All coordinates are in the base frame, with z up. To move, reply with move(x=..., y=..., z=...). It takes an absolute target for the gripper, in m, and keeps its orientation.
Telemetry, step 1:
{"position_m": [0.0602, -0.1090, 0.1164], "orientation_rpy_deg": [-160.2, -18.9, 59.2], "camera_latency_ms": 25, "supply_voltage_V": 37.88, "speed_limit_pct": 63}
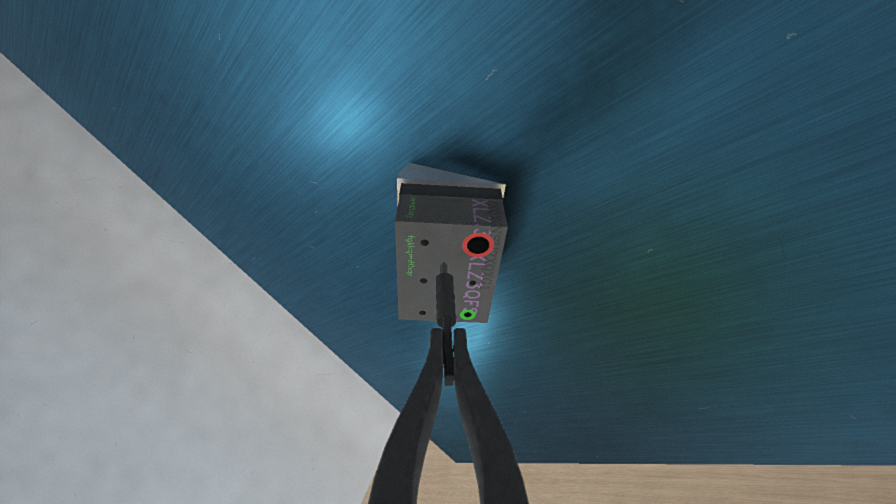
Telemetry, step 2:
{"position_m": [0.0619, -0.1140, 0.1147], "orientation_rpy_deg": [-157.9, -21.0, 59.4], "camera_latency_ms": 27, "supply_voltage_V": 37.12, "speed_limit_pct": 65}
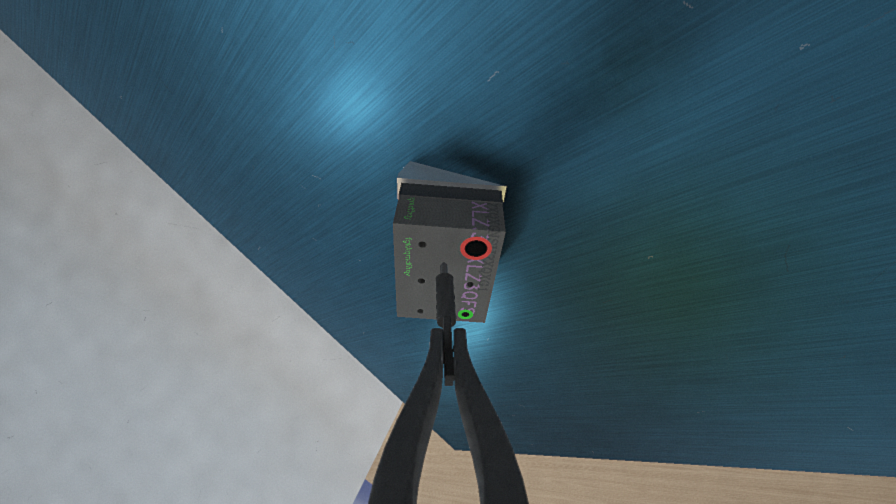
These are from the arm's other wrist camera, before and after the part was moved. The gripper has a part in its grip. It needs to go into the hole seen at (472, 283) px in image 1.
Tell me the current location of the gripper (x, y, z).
[0.0619, -0.1140, 0.1147]
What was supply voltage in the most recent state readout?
37.12 V
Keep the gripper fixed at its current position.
move(x=0.0619, y=-0.1140, z=0.1147)
